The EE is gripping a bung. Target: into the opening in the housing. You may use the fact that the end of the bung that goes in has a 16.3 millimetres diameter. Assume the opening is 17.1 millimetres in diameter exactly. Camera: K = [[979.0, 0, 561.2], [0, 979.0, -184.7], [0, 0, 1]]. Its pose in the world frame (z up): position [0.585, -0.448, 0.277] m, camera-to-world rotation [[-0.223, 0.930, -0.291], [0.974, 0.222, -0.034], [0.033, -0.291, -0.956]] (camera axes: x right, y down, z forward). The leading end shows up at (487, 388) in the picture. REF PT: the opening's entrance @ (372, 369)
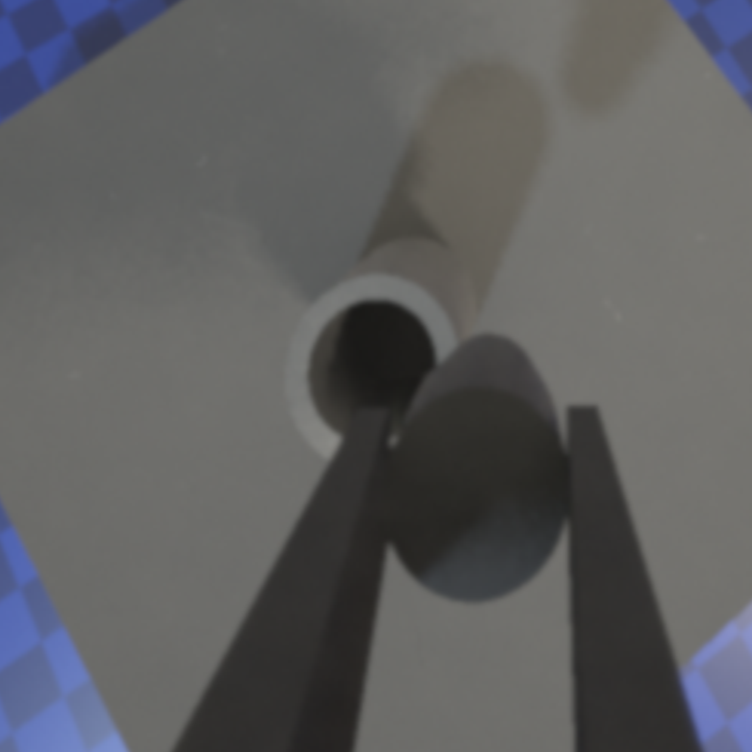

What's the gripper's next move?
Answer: Move the bung 15.6 mm to the left. Then push it straight in.
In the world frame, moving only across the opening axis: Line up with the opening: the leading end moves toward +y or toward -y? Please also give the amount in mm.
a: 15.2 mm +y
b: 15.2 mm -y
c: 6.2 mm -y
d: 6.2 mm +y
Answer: b
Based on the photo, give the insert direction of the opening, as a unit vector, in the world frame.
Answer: [0.00, 0.00, -1.00]
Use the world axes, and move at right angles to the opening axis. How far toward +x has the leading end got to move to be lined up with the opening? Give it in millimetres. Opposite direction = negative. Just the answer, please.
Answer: +3.6
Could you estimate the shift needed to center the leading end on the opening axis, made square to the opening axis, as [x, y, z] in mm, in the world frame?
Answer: [3.6, -15.2, 0.0]
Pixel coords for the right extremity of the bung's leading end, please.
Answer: (537, 387)
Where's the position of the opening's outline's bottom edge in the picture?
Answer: (368, 443)
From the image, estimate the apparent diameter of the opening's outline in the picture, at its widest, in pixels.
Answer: 146 px
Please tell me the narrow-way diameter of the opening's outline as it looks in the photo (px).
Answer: 128 px
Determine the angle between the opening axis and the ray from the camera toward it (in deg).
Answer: 14.6°
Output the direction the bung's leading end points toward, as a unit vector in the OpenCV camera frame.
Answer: [-0.04, 0.27, 0.96]
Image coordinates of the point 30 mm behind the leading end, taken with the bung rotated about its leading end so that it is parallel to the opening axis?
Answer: (474, 474)
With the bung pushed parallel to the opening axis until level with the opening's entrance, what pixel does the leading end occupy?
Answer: (490, 367)
